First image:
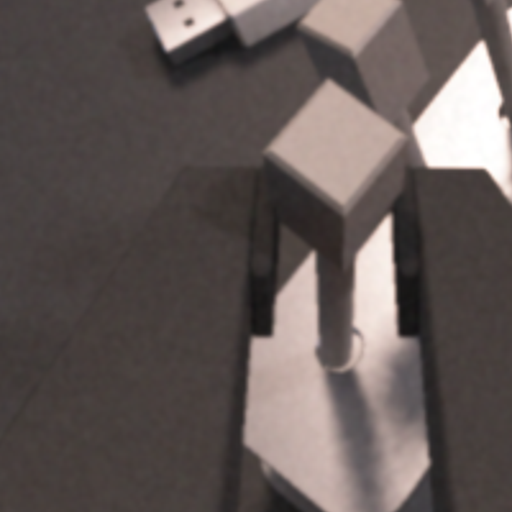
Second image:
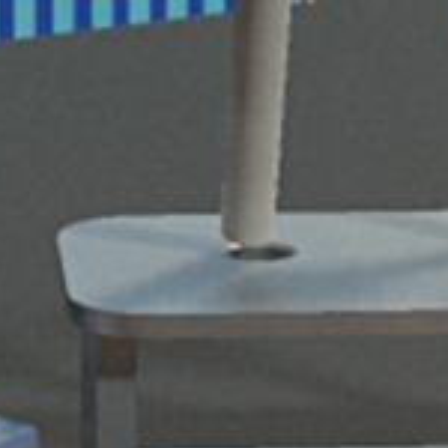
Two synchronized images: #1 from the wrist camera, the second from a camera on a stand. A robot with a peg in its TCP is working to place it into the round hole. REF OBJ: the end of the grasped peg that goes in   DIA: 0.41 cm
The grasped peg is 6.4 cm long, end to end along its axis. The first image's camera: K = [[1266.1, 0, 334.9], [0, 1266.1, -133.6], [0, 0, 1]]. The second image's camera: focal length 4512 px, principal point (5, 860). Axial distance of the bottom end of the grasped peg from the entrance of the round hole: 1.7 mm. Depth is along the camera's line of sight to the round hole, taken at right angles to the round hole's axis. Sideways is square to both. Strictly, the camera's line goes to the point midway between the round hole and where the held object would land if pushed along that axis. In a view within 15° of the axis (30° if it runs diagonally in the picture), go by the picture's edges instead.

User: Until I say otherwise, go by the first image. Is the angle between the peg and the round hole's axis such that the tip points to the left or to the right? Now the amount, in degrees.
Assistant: 8 degrees left
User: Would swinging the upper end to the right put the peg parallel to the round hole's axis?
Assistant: No
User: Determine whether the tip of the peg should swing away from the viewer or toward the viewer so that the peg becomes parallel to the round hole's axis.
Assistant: Toward
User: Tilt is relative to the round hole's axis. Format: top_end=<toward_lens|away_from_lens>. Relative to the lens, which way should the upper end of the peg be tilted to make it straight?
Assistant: top_end=away_from_lens
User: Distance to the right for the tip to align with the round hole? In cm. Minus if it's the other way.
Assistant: 0.07
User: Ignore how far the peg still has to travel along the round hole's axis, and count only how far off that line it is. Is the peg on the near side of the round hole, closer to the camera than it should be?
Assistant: Yes
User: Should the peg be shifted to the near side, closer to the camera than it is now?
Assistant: No
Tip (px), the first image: (335, 352)
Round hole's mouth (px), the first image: (339, 347)
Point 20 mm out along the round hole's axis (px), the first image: (294, 269)
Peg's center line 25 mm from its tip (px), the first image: (335, 290)
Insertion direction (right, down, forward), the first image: [0.26, 0.69, 0.68]
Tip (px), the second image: (246, 232)
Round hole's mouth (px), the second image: (258, 250)
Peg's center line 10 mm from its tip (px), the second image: (254, 120)
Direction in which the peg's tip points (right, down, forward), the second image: [-0.03, 0.76, 0.65]
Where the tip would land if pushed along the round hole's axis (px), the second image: (246, 253)
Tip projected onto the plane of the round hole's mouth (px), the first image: (339, 358)
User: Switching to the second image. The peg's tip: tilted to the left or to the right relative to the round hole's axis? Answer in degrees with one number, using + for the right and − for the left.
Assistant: -3
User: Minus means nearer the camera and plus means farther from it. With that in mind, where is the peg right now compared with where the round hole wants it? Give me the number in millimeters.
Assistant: -0.9 mm
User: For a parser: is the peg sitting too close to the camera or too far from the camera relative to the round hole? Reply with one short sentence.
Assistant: It is too close to the camera.
